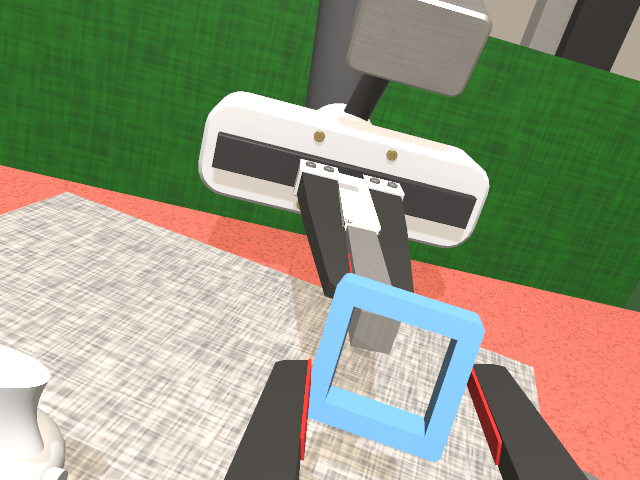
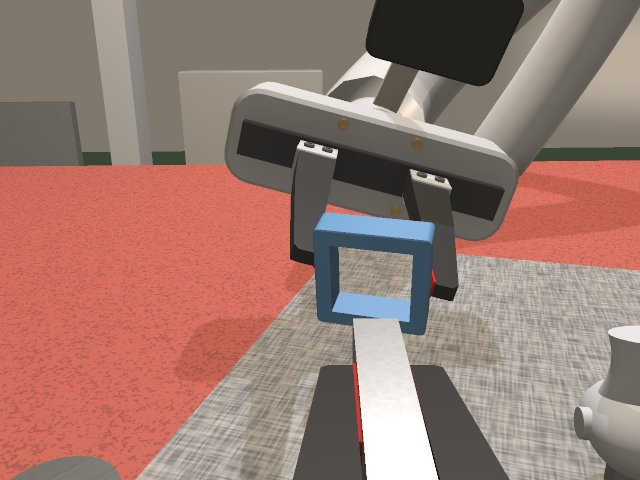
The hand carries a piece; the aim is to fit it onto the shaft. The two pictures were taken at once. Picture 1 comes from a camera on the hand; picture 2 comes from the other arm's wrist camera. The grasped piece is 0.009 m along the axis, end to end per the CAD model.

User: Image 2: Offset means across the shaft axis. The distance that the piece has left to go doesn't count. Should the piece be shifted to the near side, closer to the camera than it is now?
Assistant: No
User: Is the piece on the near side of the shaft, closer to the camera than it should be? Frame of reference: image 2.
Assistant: Yes
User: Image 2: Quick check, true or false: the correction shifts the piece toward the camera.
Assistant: False
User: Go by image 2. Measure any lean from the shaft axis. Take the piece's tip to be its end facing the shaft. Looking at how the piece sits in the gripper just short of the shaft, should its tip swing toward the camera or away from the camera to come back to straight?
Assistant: Its tip should swing 9.6° toward the camera.
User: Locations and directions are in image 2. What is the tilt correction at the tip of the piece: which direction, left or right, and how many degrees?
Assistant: Right, 16.3°
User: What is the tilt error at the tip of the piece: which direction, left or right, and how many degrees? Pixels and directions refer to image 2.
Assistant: Left, 16.3°
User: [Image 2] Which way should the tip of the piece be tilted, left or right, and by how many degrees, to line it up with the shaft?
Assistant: Right, 16.3 degrees
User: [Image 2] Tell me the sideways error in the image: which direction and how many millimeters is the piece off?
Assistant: Right, 1.0 mm
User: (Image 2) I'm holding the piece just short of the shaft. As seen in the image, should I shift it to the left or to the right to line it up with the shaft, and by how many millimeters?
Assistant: To the left, 1.0 mm
